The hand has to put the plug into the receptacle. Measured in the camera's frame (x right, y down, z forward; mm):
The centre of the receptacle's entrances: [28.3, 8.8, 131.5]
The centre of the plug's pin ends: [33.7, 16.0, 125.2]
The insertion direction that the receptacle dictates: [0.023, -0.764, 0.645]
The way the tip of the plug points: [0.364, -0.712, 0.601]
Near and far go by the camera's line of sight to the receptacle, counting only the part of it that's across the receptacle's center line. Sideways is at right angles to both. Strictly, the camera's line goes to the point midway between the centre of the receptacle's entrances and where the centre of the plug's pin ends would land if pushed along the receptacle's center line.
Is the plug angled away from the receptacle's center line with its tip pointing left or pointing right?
right

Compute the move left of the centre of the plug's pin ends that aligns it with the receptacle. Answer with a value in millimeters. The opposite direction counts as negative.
+5.4

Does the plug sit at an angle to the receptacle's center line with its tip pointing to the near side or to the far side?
far side
